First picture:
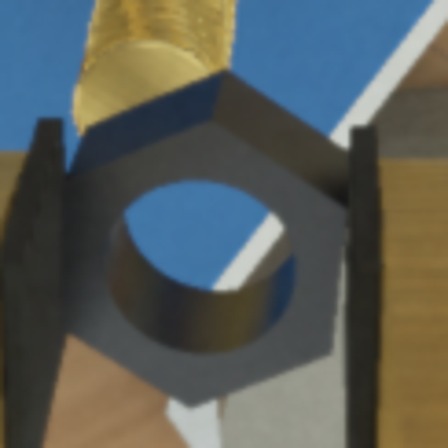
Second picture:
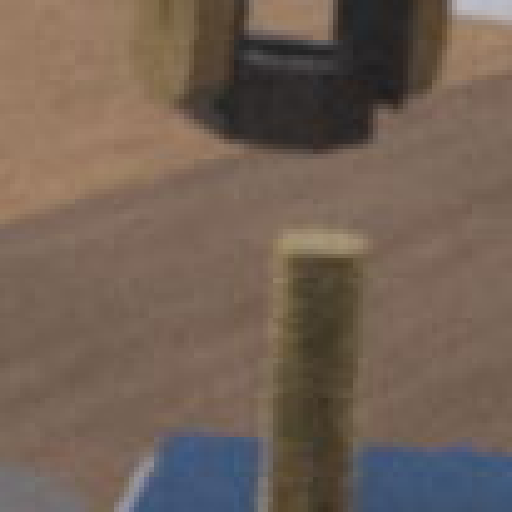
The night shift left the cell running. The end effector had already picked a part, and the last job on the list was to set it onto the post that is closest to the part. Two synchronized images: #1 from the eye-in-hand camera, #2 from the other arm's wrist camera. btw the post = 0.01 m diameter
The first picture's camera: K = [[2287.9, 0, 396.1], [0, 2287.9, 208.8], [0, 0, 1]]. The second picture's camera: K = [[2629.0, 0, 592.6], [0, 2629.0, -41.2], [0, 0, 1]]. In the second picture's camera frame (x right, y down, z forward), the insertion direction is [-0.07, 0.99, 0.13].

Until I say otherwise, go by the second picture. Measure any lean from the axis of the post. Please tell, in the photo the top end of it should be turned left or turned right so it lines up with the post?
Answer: left

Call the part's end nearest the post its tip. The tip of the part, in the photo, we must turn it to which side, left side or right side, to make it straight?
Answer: right

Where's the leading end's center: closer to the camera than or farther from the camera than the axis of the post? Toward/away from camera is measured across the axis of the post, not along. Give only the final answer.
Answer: Closer

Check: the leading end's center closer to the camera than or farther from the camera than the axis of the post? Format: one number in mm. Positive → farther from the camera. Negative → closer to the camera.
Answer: -1

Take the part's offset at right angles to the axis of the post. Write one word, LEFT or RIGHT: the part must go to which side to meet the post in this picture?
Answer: RIGHT
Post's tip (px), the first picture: [148, 111]
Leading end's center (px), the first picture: [214, 208]
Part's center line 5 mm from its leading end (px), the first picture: [206, 243]
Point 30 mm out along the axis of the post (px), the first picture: [109, 343]
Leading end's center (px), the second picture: [279, 132]
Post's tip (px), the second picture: [322, 240]
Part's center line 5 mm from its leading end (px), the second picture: [285, 83]
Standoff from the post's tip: 11 mm
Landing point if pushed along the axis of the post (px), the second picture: [273, 240]
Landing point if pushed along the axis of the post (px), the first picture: [222, 133]
